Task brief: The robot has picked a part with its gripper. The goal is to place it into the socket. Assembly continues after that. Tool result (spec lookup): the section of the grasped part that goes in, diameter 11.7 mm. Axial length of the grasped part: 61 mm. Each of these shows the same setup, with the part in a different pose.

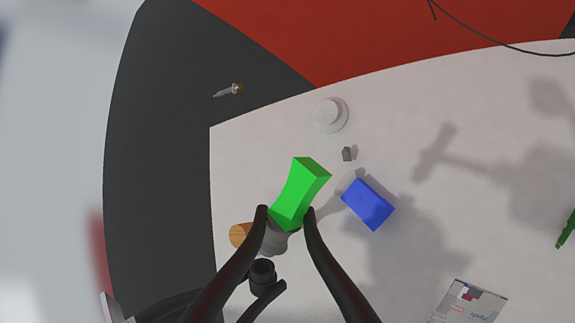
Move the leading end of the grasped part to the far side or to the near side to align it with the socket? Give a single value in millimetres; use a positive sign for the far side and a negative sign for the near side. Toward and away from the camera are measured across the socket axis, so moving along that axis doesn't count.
-1
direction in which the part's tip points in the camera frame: [-0.40, 0.83, 0.38]

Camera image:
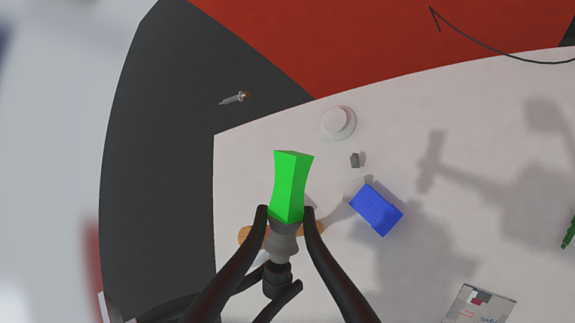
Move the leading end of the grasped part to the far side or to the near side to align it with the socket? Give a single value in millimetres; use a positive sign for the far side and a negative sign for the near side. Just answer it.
+2
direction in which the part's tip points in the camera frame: [-0.13, 0.98, 0.16]

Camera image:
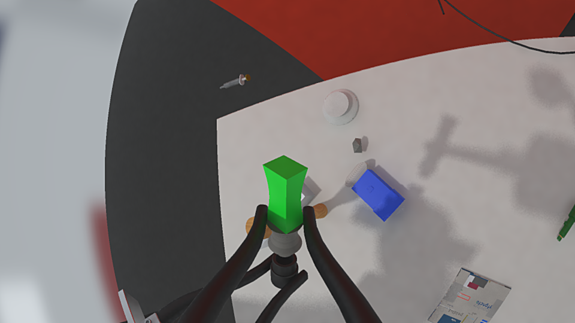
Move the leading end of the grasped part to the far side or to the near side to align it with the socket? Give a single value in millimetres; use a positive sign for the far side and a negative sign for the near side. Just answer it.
+2
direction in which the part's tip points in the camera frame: [-0.01, 0.86, 0.52]

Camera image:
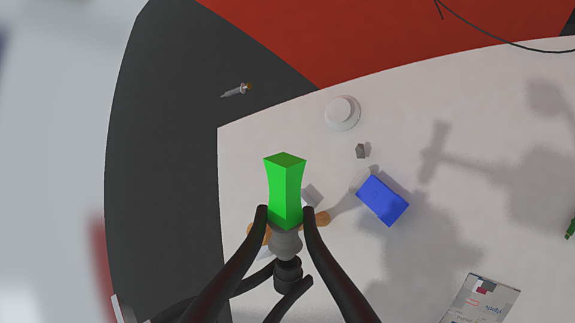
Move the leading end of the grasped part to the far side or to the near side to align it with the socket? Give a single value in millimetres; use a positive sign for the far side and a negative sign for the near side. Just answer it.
-1
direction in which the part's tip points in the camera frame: [0.00, 0.93, 0.38]

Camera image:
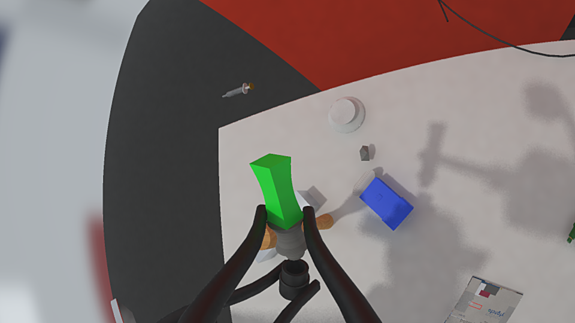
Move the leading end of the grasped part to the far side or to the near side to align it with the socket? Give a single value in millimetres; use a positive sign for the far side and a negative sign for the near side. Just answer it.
-6
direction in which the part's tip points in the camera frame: [0.22, 0.91, 0.36]

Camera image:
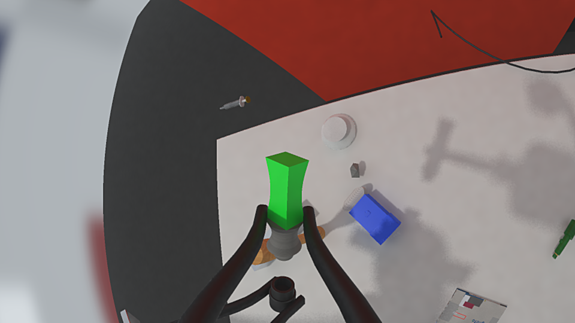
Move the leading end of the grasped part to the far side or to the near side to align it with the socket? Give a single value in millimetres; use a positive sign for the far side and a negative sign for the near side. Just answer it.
0
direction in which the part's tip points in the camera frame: [-0.03, 0.93, 0.36]

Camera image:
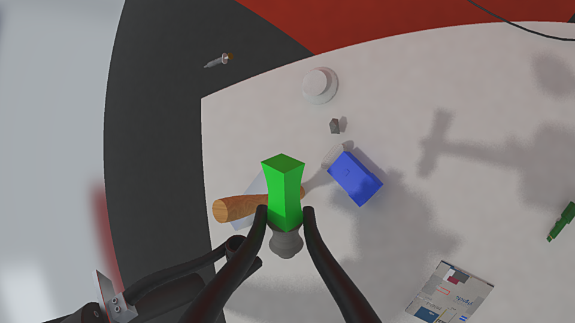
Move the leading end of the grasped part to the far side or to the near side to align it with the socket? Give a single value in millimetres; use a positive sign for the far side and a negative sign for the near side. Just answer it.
+12
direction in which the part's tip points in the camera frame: [0.03, 0.89, 0.45]

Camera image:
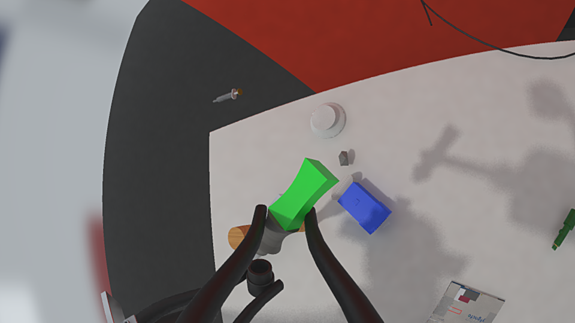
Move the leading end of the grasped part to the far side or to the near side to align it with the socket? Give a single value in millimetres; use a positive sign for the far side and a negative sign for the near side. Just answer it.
+3
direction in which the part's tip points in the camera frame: [-0.55, 0.78, 0.31]
